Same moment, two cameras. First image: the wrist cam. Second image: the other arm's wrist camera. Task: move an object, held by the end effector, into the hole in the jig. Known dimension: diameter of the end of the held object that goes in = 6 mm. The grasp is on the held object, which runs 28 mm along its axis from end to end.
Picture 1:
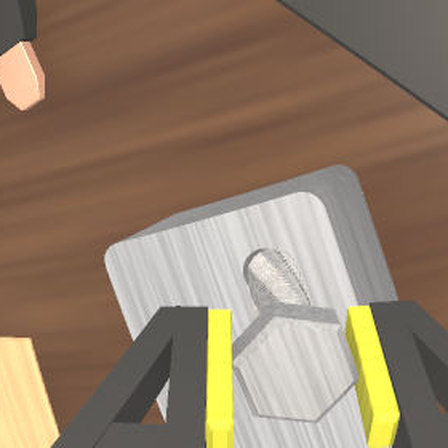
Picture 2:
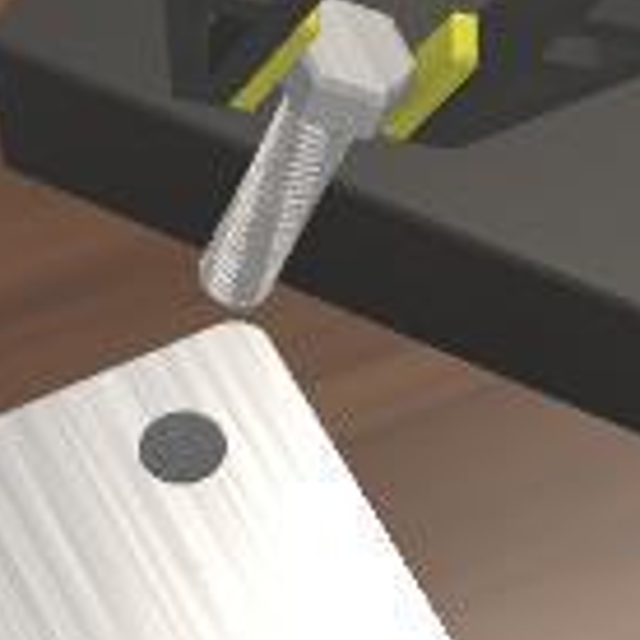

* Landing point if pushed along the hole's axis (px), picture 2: (243, 385)
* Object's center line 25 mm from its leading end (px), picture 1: (293, 360)
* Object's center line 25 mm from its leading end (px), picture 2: (342, 71)
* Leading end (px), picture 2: (232, 281)
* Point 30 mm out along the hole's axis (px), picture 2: (149, 220)
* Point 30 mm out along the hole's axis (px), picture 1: (170, 359)

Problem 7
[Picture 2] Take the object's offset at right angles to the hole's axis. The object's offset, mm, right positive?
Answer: 6 mm

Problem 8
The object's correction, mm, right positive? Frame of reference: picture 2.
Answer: -6 mm
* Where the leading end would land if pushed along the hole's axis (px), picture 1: (306, 238)
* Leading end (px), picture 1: (272, 271)
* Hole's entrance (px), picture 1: (267, 273)
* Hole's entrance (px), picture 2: (182, 447)

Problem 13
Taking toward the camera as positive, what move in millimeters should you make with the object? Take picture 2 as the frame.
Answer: 6 mm

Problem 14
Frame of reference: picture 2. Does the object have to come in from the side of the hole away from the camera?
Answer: Yes
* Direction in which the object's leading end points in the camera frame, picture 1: [0.00, 0.01, 1.00]

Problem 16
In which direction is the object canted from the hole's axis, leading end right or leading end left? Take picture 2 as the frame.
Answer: Left

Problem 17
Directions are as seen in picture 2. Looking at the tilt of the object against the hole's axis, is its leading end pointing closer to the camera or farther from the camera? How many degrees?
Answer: Closer, 1°

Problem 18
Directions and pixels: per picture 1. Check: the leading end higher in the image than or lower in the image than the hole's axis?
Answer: Higher

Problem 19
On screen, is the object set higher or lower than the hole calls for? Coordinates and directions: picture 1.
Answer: higher
